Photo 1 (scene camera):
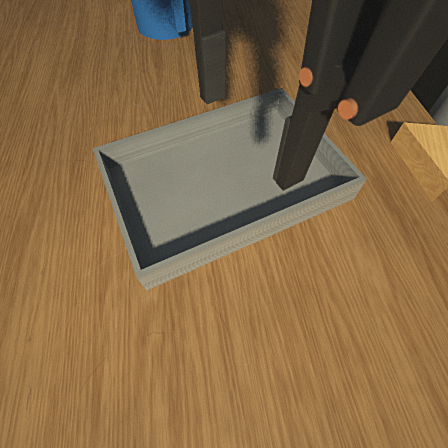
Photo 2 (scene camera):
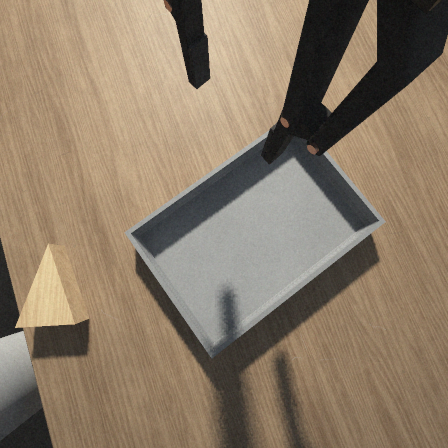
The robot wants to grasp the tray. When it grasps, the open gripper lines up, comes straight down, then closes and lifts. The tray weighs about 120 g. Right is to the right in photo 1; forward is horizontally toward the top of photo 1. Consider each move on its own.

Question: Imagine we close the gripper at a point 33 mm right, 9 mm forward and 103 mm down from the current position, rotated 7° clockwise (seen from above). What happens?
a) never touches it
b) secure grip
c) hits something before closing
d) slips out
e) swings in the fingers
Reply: b

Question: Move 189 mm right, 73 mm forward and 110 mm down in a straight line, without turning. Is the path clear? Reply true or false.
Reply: false

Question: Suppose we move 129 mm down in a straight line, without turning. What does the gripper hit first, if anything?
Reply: The tray

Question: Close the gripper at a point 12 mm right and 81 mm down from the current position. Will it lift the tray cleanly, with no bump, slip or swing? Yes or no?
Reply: No

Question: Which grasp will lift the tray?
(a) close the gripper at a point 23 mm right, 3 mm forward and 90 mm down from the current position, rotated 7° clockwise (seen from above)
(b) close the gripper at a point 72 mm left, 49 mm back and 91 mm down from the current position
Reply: (a)

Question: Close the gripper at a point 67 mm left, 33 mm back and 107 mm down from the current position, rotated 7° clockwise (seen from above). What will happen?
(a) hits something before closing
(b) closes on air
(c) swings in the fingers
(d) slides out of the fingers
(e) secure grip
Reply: a

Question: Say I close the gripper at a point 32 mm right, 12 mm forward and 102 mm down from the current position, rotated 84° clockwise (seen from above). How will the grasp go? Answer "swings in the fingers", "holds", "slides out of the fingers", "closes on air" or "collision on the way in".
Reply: collision on the way in
